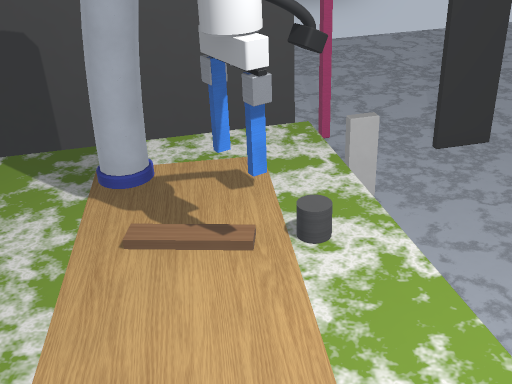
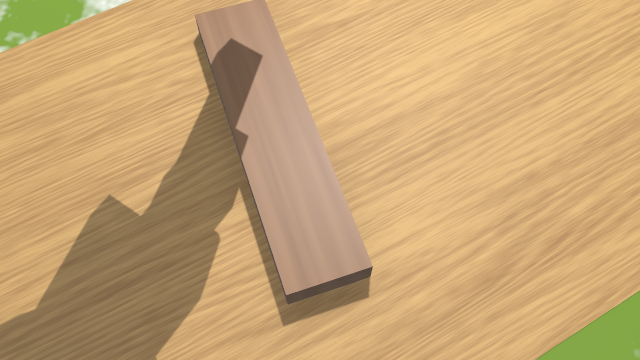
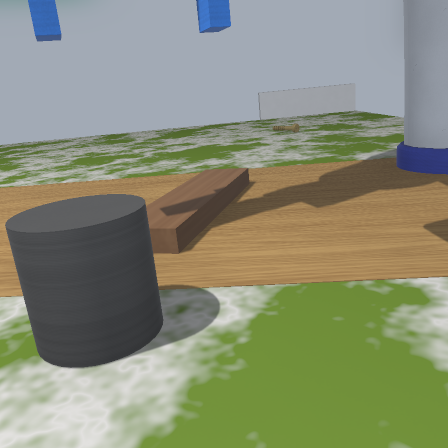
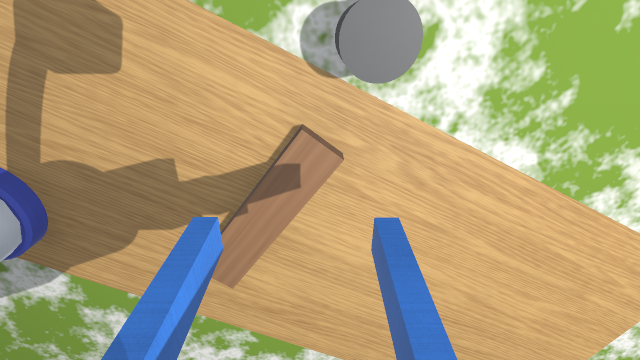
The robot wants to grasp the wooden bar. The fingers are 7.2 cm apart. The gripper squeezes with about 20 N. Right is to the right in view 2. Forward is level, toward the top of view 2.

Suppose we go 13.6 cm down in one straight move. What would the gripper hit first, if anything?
The table
